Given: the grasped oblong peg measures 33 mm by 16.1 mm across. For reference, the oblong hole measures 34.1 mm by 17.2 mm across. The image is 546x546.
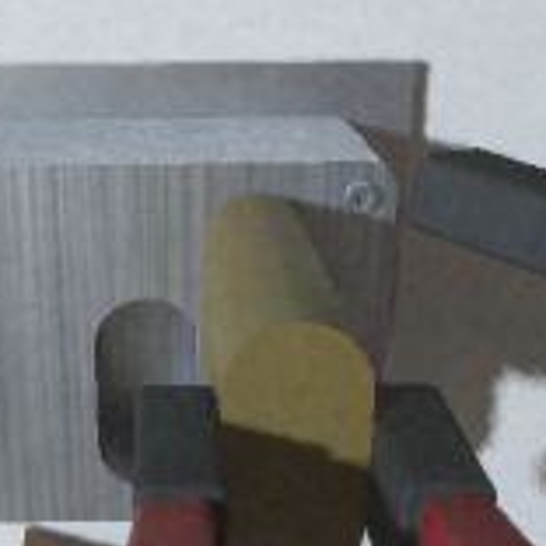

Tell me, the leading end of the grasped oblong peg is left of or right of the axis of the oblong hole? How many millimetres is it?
Right, 18.4 mm
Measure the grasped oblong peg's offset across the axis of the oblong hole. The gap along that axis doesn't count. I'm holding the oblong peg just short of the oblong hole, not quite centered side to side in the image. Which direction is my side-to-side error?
Rightward.
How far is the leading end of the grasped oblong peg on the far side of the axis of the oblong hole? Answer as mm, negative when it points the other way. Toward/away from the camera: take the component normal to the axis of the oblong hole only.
-15.5
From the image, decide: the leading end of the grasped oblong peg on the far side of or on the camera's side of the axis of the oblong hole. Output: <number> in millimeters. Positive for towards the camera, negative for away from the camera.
15.5
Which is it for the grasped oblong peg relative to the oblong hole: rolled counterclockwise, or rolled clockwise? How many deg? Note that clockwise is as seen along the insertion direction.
Clockwise, 1 degree
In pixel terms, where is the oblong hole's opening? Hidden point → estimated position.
(148, 396)
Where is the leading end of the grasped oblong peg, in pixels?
(252, 296)
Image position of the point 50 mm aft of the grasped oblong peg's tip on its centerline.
(284, 425)
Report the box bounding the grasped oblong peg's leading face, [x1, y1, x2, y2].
[200, 193, 305, 391]
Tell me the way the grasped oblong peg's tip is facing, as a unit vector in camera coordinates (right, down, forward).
[-0.01, -0.39, 0.92]
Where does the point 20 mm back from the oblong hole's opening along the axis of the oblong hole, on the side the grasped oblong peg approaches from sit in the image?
(148, 452)
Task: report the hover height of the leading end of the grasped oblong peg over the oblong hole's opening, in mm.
0.7 mm
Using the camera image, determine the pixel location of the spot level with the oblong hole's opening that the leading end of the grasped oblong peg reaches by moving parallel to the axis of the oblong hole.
(251, 294)
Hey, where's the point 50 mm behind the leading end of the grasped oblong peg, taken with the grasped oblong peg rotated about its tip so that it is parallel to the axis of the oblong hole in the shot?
(288, 437)
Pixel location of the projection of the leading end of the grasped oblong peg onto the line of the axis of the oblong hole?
(148, 398)
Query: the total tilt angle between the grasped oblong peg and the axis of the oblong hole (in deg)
2 degrees
